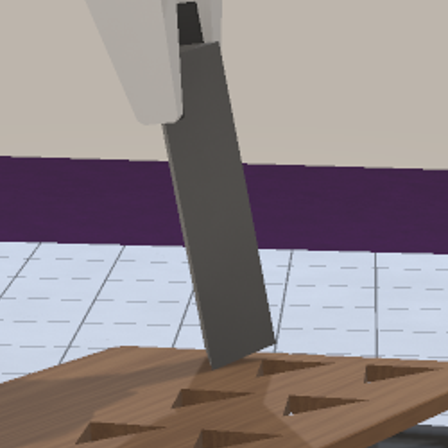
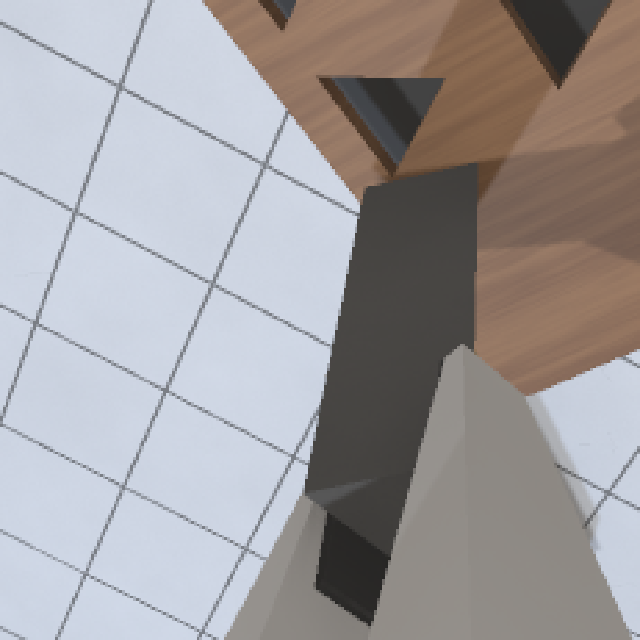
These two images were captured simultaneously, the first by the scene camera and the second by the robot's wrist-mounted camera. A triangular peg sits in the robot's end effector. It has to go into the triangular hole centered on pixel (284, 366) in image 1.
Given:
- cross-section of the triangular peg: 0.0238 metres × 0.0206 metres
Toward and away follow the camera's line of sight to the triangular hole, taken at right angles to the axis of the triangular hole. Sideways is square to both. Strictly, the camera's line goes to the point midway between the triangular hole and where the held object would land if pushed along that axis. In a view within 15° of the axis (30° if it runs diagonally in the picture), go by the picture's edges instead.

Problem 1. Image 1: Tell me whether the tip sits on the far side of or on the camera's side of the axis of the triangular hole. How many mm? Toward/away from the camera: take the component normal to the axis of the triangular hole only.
far side, 15 mm

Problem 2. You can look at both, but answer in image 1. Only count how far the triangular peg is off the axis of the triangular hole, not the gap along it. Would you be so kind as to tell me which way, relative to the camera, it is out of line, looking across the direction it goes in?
Away from the camera

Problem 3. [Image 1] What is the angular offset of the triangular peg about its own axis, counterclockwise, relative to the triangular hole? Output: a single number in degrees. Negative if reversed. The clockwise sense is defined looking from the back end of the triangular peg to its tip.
11

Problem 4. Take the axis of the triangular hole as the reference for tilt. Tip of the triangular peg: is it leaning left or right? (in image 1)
Right.

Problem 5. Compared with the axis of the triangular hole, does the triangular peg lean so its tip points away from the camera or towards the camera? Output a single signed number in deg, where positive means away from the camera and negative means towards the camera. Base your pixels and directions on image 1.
6

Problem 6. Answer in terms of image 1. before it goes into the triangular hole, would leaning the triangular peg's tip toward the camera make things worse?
no

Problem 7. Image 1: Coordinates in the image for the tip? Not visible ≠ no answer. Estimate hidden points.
[231, 354]

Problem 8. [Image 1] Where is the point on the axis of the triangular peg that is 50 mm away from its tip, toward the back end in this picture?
[200, 193]

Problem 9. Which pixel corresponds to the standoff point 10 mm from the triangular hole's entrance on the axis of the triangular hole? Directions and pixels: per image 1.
[282, 332]

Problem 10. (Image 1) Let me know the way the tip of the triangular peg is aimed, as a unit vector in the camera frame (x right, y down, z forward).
[0.17, 0.98, 0.13]

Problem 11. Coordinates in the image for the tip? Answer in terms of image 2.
[430, 203]

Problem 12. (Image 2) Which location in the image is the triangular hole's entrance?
[384, 111]

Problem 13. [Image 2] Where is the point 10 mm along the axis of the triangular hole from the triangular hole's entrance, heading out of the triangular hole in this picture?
[372, 134]

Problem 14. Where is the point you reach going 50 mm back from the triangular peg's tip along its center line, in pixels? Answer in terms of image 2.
[417, 338]

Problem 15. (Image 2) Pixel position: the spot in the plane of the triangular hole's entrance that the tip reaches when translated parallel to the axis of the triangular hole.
[432, 198]

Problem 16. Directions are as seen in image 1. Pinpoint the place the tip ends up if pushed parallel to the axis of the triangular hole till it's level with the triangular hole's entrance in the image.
[231, 361]

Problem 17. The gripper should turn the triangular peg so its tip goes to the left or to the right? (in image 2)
So the tip goes to the right.

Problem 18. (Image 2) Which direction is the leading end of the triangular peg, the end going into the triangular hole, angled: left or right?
left

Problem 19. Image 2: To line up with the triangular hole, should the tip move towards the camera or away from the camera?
towards

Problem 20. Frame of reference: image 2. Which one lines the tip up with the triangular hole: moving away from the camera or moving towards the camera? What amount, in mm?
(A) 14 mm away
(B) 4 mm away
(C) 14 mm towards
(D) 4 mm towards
C
